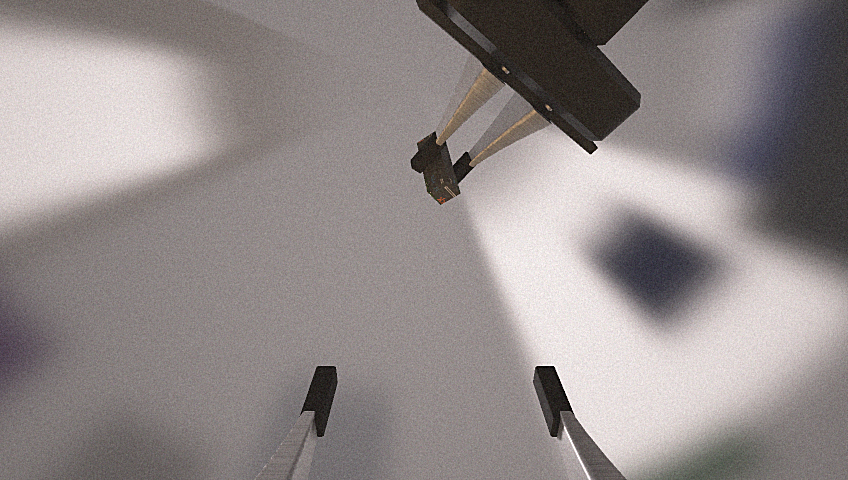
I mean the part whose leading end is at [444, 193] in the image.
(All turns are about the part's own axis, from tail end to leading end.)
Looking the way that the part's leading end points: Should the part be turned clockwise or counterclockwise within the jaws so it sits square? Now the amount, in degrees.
clockwise, 17°
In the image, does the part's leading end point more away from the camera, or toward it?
toward
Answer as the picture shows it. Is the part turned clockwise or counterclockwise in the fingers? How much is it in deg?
clockwise, 17°
